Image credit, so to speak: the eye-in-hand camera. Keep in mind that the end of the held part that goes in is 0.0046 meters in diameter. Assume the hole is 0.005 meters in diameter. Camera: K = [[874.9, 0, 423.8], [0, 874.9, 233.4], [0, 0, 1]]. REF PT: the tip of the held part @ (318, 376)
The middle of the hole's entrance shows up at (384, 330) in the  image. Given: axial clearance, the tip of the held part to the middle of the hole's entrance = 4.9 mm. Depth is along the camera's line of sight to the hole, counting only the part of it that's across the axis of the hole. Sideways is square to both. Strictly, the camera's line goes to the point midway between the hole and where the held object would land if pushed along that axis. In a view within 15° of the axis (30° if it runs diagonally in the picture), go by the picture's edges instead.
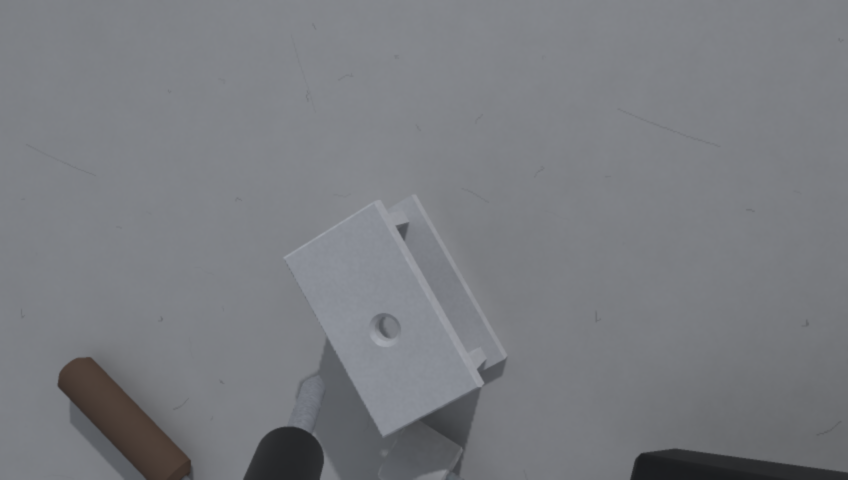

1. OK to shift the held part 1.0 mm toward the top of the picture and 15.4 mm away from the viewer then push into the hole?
No. That move goes the wrong way. Tilt the held part's rear end 13° toward the top of the picture and 11° away from the viewer, pivoting on its tip. Shift the held part 1.0 mm toward the top of the picture and 15.4 mm toward the viewer. Then guide it straight in.
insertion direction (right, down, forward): [0.28, -0.09, 0.96]
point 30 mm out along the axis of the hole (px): (327, 364)
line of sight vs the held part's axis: 21°
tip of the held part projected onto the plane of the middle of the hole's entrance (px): (327, 370)
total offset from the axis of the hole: 15.4 mm
